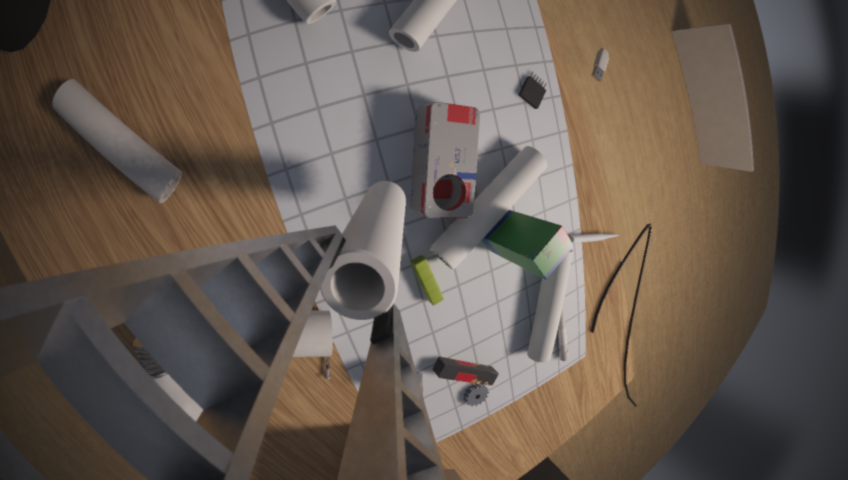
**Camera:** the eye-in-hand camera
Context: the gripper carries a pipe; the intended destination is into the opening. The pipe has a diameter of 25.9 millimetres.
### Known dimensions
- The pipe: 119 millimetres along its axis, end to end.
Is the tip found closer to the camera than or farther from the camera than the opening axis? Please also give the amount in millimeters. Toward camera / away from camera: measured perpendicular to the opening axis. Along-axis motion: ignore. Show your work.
Tip at [385, 200], opening at [449, 192]
Gap along the axis ≈ 8.0 mm
Pushed straight in, it lands at [382, 199]
Its miss has a component of 61.7 px closer to the camera
Scale that way ≈ 1.37 px/mm
Offset = 61.7 / 1.37 = 45.0 mm
Answer: closer, 45.0 mm
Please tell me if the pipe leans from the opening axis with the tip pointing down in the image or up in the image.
up
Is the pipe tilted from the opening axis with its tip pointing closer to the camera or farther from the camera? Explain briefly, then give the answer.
Tip at [385, 200]
50 mm back along its center line: [377, 224]
If it were straight, that would be at [411, 214]
The difference has a component of 26.4 px closer to the camera
At about 1.87 px/mm, that's 26.4 / 1.87 = 14.1 mm
Its rear end leans asin(14.1 / 50) = 16° that way, so its tip points farther from the camera
Answer: farther
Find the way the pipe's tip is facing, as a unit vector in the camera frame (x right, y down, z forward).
[-0.03, -0.34, 0.94]
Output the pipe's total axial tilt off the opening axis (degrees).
20 degrees
